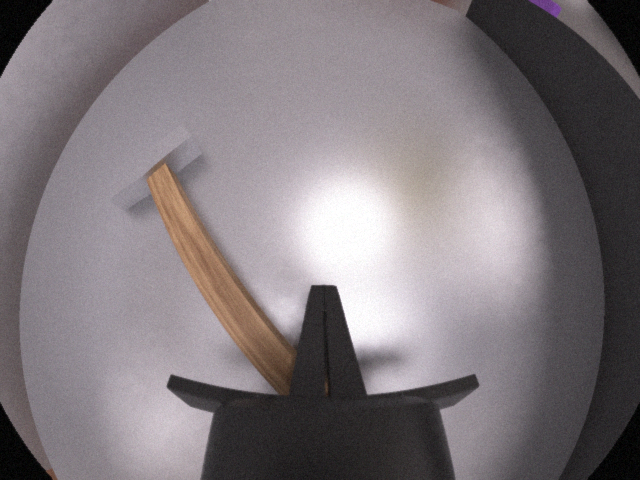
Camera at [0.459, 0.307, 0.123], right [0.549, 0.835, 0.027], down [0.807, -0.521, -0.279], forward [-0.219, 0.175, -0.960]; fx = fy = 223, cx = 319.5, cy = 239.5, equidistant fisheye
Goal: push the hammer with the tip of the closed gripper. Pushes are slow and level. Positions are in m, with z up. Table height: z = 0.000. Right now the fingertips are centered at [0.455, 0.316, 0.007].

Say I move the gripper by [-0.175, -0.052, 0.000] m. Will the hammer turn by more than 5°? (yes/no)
yes

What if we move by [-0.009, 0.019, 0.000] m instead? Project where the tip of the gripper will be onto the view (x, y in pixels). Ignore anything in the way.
[343, 253]

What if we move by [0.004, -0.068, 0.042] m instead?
[182, 376]

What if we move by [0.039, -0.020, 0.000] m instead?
[333, 367]
